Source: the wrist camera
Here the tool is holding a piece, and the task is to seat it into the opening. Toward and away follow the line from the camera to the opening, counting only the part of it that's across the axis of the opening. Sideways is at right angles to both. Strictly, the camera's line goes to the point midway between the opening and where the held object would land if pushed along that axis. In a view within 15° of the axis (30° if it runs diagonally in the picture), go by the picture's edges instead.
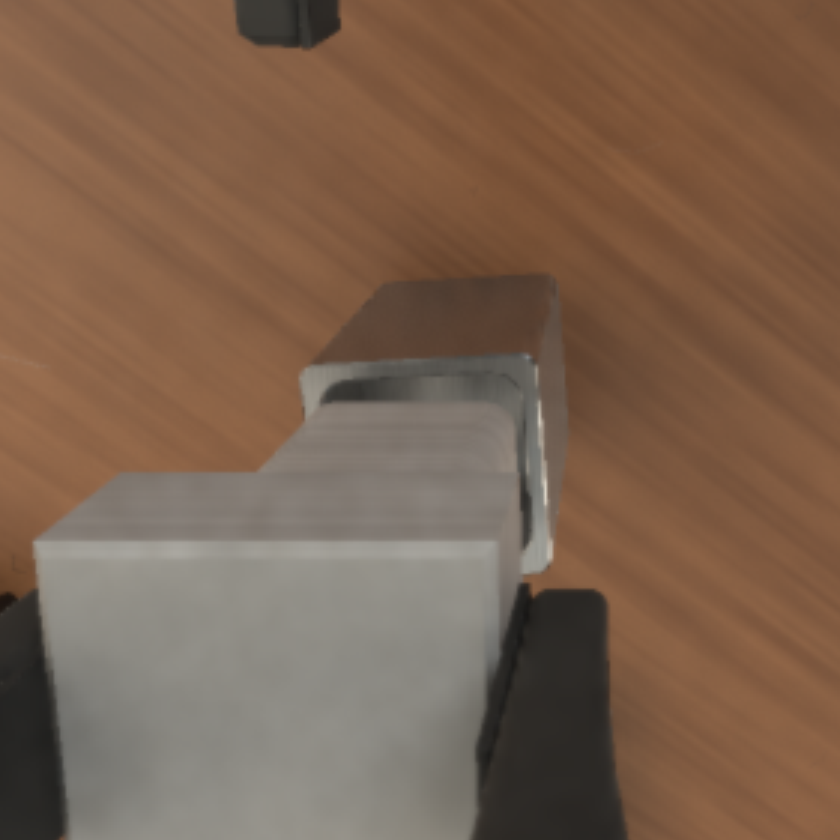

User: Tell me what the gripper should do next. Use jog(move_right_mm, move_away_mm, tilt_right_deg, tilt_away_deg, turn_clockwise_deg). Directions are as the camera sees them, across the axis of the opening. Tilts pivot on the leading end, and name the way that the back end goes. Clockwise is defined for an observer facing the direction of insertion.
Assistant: jog(0.0, 0.2, 2, 1, -3)
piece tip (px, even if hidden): (415,499)
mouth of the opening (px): (427,472)
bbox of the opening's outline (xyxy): [317, 372, 533, 569]
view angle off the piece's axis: 23 degrees
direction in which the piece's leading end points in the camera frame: [0.00, -0.20, 0.98]
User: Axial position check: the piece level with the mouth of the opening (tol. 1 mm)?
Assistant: no
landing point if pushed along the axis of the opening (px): (427,471)
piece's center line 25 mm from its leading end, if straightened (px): (375,592)
